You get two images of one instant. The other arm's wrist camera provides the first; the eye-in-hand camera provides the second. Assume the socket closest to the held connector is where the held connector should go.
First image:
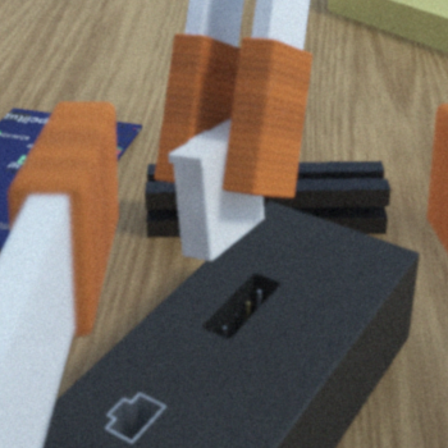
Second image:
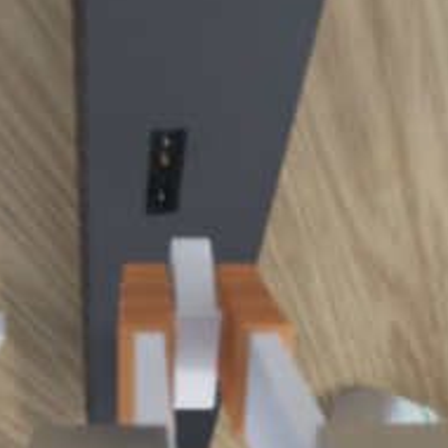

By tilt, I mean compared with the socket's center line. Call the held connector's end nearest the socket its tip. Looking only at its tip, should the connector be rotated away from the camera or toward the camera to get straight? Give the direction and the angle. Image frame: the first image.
Away from the camera, 11.2°

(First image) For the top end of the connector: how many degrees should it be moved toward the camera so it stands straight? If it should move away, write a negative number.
+11.2°

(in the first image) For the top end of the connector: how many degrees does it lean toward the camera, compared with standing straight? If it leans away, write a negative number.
-11.2°

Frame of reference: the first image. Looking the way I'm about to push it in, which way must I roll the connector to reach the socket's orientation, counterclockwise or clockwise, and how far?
Clockwise, 2.5°.

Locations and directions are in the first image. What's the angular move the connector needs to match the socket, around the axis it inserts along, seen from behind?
2.5 degrees clockwise

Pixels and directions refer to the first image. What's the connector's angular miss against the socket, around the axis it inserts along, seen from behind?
2.5 degrees counterclockwise

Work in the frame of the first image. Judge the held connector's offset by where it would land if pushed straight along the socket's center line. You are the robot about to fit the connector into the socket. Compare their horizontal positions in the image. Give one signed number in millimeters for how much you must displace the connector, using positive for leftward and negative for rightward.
-4.6 mm

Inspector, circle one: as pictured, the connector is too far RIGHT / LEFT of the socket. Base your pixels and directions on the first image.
Left

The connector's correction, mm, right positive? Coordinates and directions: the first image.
4.6 mm

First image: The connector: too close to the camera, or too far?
Too close

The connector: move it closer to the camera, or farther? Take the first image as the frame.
Farther

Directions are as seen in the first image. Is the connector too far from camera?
No

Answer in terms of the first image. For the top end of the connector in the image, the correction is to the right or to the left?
right

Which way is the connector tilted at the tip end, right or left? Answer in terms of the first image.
Right
